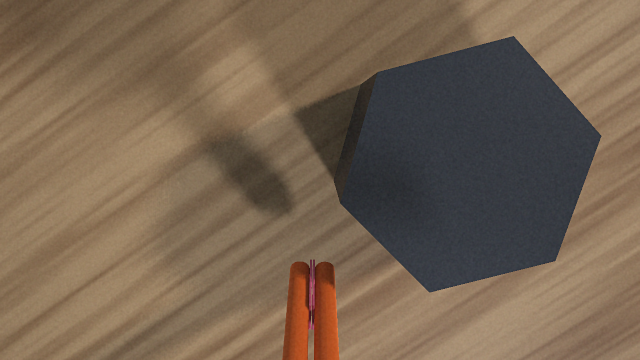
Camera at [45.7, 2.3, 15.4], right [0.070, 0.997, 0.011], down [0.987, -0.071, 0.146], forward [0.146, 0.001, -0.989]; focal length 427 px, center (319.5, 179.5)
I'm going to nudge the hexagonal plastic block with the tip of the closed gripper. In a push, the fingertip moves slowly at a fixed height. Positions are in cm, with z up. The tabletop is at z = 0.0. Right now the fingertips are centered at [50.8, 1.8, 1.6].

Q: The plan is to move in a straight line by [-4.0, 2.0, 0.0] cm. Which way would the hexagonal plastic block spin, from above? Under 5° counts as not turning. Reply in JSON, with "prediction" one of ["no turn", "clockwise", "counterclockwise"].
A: {"prediction": "clockwise"}

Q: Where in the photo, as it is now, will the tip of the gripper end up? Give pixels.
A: [365, 148]
